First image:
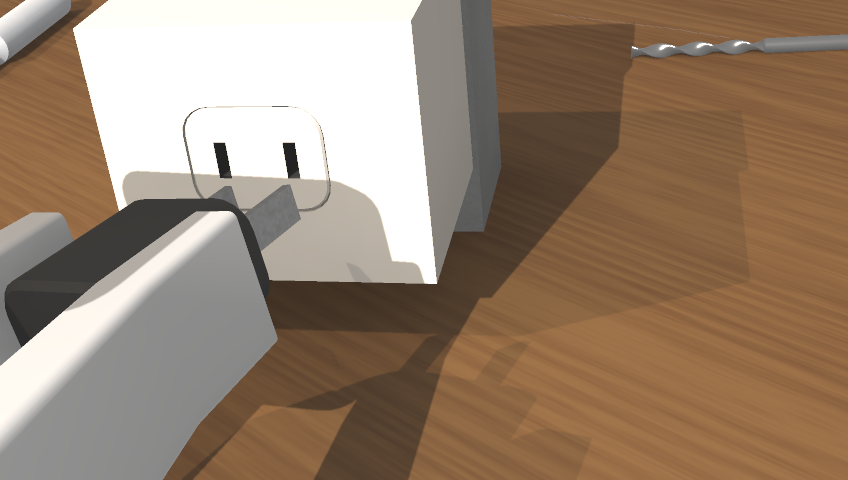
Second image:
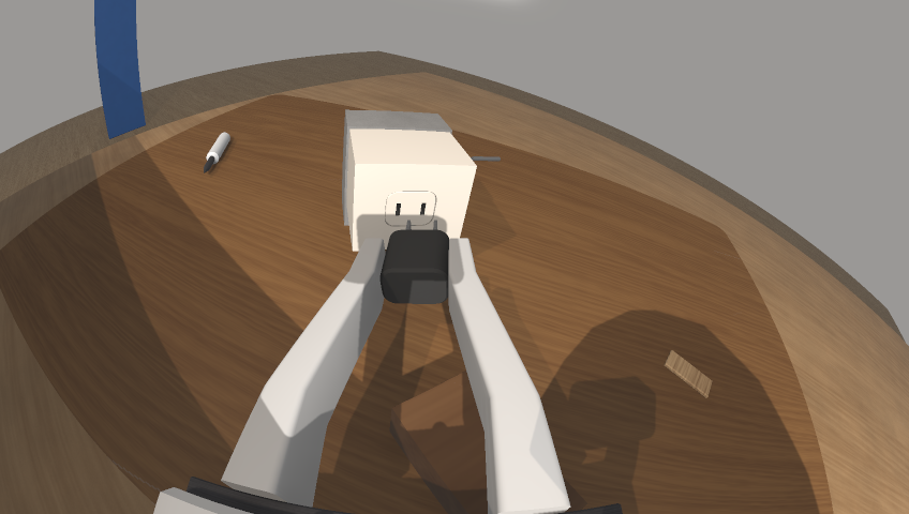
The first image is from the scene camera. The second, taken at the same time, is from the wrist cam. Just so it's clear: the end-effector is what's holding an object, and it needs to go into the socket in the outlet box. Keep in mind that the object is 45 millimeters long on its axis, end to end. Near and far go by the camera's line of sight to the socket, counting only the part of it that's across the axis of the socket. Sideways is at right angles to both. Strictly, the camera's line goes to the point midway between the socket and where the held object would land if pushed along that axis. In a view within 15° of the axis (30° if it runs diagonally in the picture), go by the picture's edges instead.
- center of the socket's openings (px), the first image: (256, 160)
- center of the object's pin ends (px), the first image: (263, 201)
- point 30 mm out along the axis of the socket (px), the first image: (197, 248)
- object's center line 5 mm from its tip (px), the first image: (246, 214)
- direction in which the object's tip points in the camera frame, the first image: [0.47, -0.46, 0.75]
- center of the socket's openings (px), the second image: (410, 209)
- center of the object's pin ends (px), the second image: (422, 225)
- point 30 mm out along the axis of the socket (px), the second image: (425, 246)
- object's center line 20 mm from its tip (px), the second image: (419, 249)
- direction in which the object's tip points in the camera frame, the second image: [0.00, -0.61, 0.79]
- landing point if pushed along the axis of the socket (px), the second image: (417, 213)
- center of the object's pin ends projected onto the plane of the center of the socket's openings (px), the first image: (281, 173)
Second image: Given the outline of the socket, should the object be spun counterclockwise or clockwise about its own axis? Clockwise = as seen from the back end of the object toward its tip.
clockwise
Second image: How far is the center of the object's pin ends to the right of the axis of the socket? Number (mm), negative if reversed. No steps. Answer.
3
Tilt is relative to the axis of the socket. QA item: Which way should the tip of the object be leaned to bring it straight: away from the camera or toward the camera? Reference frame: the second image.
The tip should be leaned 9° toward the camera.
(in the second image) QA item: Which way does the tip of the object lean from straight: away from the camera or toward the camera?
The tip leans 9° away from the camera.
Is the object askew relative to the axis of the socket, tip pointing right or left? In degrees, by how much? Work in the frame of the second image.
right, 16°
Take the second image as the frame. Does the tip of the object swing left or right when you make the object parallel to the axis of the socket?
left
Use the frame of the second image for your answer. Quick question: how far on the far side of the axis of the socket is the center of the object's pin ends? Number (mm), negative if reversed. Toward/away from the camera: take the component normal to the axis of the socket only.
4
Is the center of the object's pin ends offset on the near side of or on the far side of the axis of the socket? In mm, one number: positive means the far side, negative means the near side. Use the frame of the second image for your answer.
4
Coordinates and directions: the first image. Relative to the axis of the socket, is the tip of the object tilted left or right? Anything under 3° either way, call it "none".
right
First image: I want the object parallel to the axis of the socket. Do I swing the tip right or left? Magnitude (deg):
left, 15°
